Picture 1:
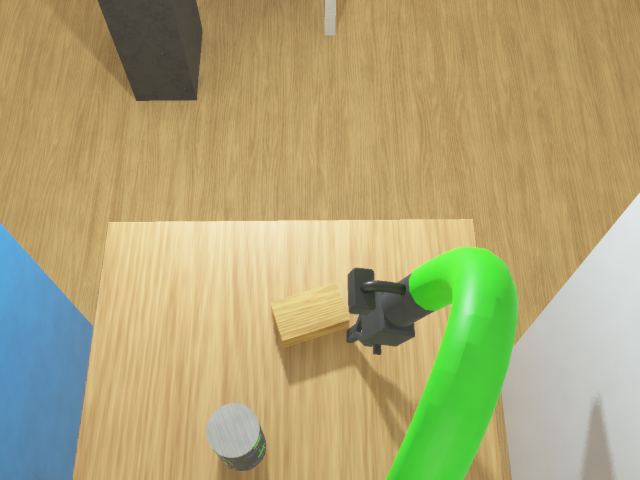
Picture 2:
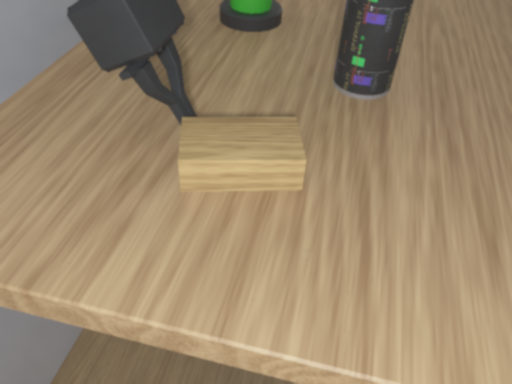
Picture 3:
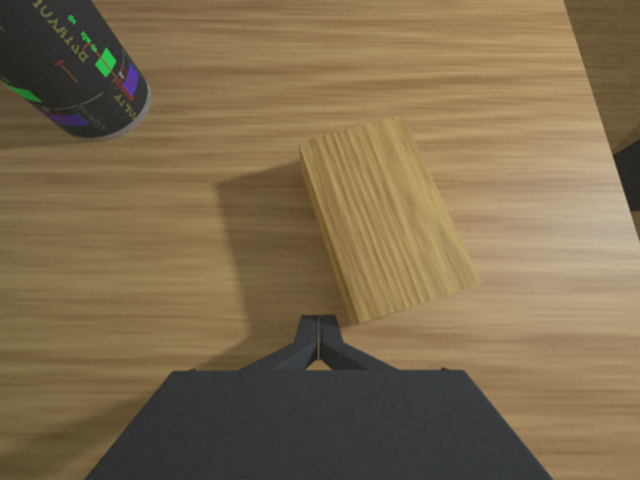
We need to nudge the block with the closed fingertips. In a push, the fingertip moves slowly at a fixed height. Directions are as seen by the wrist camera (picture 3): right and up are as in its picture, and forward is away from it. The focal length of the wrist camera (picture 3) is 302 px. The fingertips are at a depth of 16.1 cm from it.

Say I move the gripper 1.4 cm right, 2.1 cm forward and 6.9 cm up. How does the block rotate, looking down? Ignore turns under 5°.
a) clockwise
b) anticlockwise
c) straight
a
